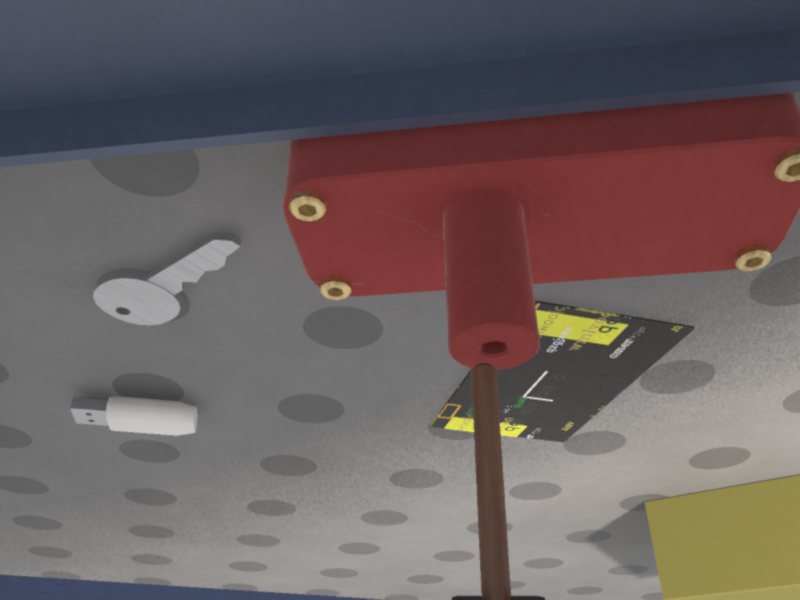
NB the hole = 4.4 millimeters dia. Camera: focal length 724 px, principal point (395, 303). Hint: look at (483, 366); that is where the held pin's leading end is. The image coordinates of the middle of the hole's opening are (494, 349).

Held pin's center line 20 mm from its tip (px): (490, 488)
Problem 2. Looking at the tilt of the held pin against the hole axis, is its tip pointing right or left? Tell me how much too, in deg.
1 degree right
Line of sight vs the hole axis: 60 degrees
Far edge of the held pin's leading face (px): (483, 369)
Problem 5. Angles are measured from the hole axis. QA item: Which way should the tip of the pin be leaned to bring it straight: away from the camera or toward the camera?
The tip should be leaned 4° away from the camera.
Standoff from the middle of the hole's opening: 2.6 mm
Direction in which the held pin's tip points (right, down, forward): [0.01, -0.87, 0.50]
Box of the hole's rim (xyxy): [480, 342, 507, 356]
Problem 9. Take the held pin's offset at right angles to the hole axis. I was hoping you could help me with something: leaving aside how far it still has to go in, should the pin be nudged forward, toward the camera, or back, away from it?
forward
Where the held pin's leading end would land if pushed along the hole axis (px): (482, 352)
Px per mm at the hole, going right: 6.2
